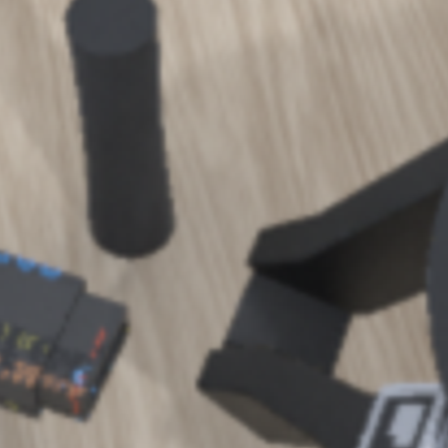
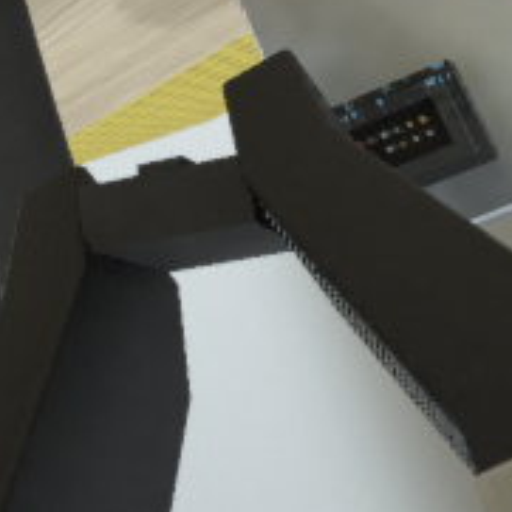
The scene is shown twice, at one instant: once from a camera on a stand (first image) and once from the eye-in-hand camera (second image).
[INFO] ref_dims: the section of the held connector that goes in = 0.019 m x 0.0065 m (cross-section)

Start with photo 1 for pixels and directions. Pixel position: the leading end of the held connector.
[234, 313]
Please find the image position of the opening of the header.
[107, 364]
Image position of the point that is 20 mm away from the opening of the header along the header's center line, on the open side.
[198, 395]
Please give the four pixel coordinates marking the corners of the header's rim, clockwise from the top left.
[124, 318], [126, 334], [90, 411], [88, 395]
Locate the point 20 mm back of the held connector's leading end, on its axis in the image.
[324, 351]
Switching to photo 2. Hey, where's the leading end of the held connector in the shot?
[234, 232]
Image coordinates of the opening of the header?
[379, 145]
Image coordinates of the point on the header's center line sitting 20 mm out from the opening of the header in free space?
[361, 151]
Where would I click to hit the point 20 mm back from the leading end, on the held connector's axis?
[172, 207]
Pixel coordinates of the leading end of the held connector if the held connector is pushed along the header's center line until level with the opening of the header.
[268, 216]
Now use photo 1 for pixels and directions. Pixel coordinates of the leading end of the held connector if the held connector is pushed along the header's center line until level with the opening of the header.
[141, 283]
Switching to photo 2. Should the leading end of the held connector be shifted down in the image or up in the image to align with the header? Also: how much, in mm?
up, 9.8 mm
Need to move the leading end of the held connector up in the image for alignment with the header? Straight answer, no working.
yes
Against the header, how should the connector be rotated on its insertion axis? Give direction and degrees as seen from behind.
Anticlockwise 10°
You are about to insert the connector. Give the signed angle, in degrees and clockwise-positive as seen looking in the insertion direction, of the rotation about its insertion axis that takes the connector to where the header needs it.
-10°
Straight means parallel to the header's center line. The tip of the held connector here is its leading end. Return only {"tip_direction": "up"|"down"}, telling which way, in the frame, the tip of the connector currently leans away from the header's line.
{"tip_direction": "down"}
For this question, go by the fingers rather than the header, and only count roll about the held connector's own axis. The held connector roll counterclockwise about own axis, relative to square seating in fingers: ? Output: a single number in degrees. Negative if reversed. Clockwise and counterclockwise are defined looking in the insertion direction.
-16
